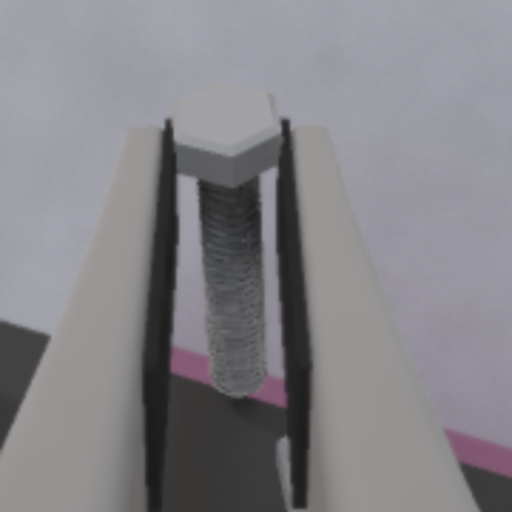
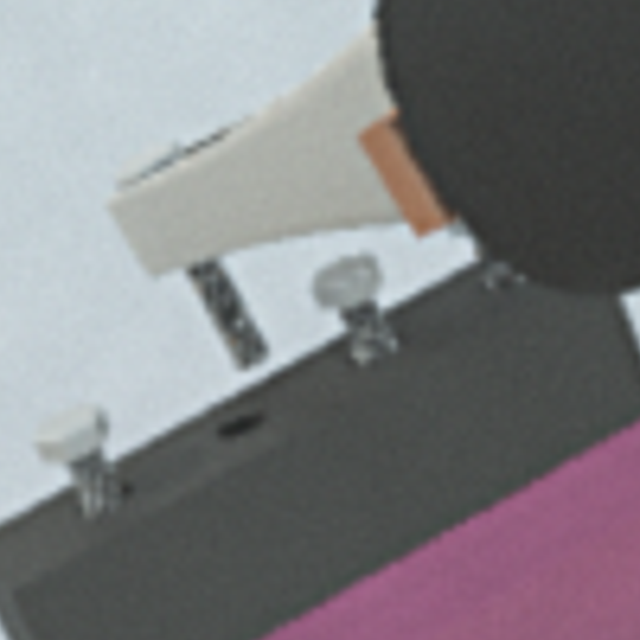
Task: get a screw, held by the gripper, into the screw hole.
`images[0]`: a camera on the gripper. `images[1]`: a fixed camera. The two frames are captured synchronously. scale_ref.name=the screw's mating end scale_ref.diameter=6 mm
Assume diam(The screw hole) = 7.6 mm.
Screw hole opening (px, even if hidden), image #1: [115, 463]
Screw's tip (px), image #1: [238, 375]
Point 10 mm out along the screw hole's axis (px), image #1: [107, 404]
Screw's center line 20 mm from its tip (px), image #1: [231, 232]
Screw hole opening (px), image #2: [241, 423]
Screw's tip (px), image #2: [254, 362]
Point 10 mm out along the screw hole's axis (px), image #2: [213, 362]
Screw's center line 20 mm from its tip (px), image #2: [191, 243]
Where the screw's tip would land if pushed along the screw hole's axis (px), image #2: [260, 376]
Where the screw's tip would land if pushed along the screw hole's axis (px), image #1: [238, 389]
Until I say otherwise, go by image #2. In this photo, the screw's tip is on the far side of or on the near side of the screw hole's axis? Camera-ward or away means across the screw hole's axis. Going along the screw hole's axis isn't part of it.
Far side
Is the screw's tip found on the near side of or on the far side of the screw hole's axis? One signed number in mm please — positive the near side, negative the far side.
-13.8
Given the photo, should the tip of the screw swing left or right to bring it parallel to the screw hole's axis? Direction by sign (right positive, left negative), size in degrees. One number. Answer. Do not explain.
-4
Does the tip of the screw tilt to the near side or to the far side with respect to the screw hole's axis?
Near side
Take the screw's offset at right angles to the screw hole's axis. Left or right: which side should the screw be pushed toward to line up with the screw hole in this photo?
left
